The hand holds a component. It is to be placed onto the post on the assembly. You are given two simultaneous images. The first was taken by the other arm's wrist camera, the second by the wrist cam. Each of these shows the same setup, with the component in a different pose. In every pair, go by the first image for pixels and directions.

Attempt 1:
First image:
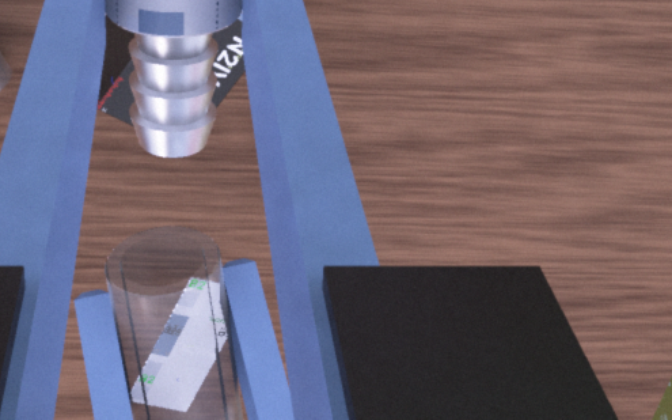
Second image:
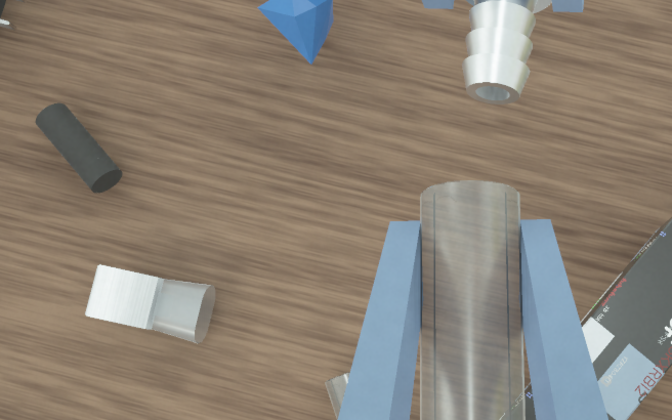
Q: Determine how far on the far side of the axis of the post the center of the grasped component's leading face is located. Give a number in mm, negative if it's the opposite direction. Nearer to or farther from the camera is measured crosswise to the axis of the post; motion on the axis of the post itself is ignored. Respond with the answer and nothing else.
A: -1.2

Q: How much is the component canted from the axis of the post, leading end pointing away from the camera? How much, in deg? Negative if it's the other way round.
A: -1

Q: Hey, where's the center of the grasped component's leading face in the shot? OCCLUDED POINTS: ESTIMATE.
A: x=162, y=259

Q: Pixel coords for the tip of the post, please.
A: x=172, y=140

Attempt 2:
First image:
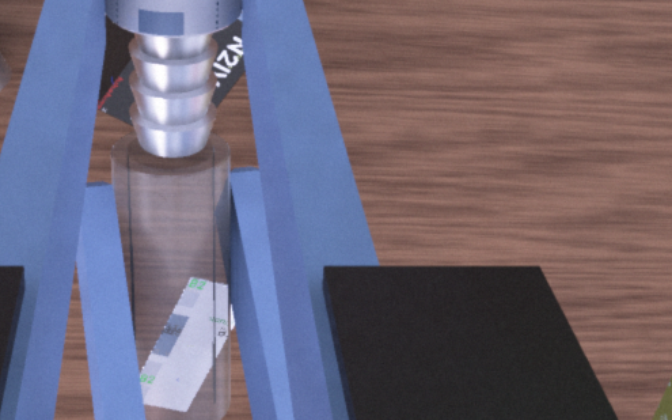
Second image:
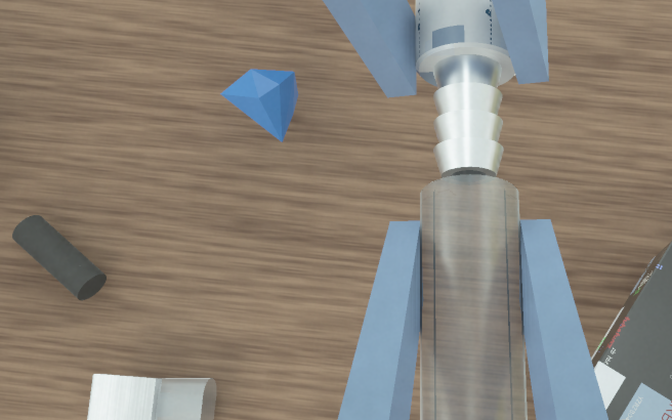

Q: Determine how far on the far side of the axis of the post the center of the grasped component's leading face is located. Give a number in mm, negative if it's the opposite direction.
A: 2.1

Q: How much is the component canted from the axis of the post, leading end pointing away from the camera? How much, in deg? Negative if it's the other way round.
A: 4

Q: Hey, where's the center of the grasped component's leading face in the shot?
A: x=170, y=149

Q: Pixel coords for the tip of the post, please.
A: x=172, y=140

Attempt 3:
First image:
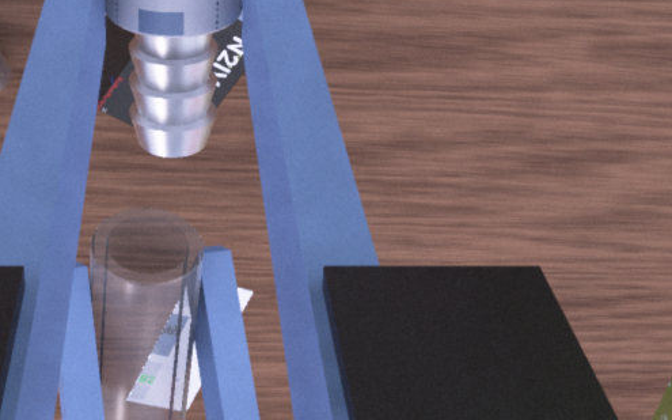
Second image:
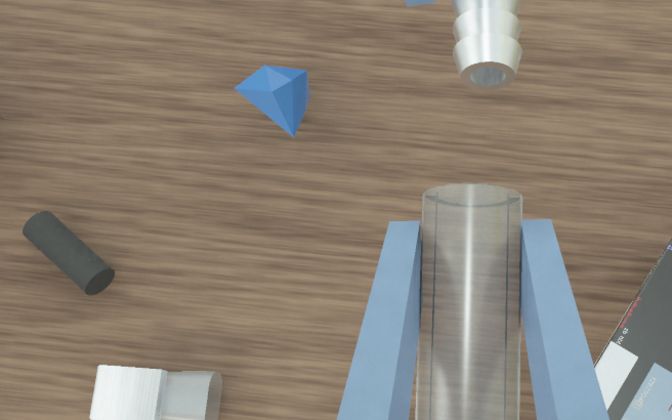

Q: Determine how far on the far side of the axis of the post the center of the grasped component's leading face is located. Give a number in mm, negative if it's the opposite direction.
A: 4.6

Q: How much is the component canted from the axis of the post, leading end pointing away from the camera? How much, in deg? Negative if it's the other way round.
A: -8

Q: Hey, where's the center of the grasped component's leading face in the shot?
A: x=147, y=244

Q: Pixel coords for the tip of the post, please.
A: x=172, y=140

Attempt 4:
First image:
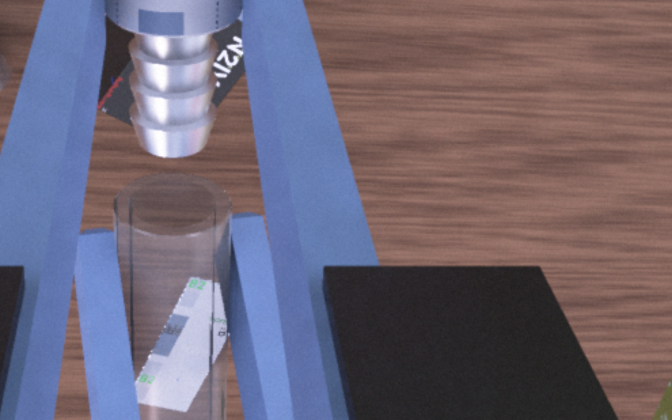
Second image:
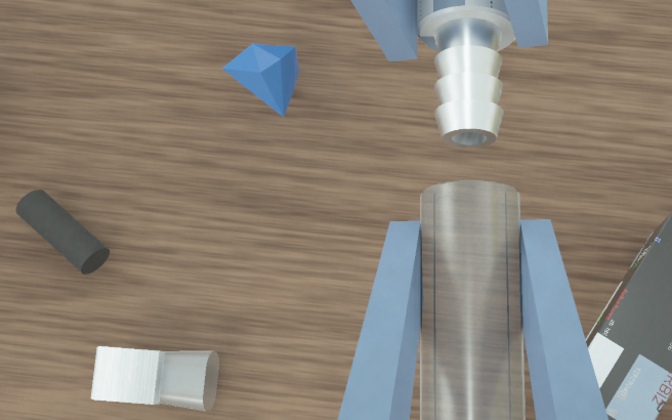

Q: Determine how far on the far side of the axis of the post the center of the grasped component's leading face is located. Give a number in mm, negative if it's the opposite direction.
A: 0.0

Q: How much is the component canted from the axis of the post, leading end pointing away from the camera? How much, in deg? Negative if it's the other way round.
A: 0

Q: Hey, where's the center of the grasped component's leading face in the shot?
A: x=172, y=202

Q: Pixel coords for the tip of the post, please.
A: x=172, y=140

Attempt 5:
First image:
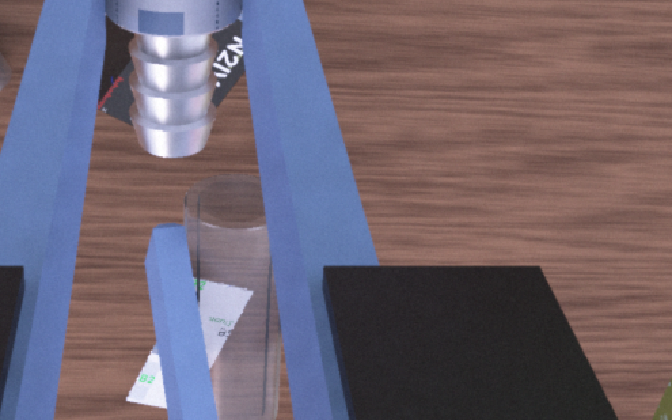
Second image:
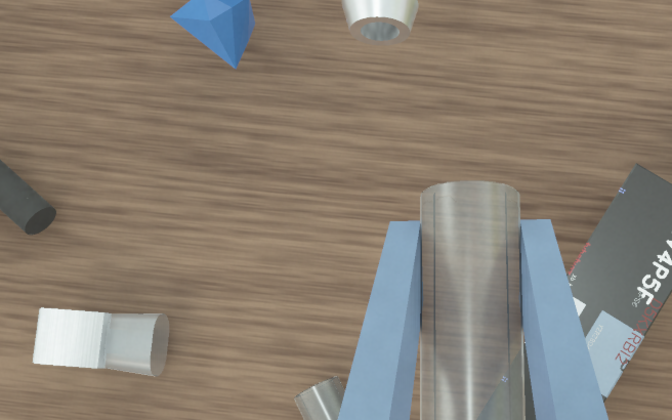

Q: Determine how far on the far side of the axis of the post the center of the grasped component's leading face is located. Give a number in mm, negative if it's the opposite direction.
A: 21.0

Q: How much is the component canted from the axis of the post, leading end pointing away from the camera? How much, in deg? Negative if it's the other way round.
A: 0

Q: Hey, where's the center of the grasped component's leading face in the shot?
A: x=236, y=200

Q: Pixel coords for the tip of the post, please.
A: x=172, y=140

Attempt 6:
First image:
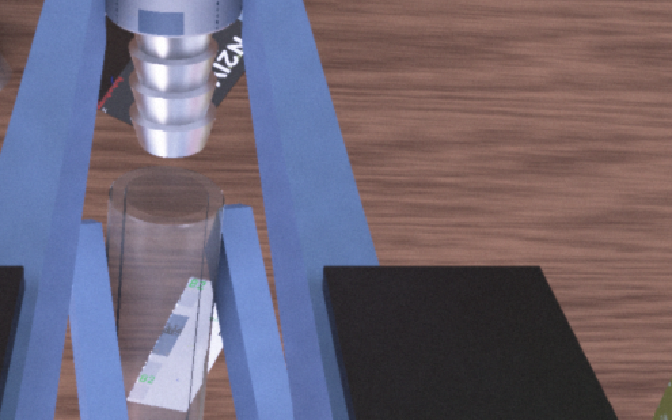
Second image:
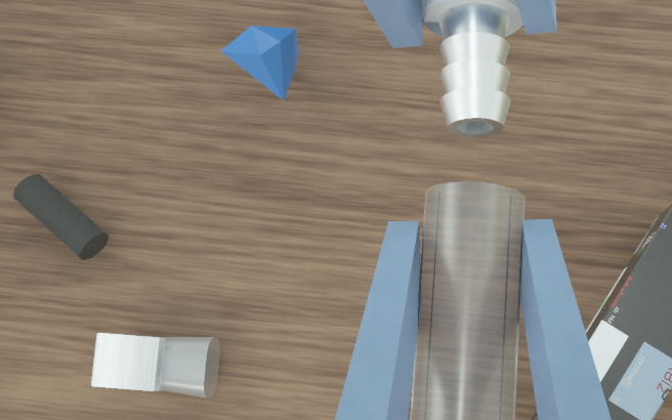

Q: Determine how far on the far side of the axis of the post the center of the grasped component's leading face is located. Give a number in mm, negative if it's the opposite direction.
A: 3.6

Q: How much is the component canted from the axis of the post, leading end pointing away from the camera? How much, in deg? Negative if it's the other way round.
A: 1

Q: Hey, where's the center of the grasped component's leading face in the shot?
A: x=166, y=194

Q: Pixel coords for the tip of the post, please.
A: x=172, y=140
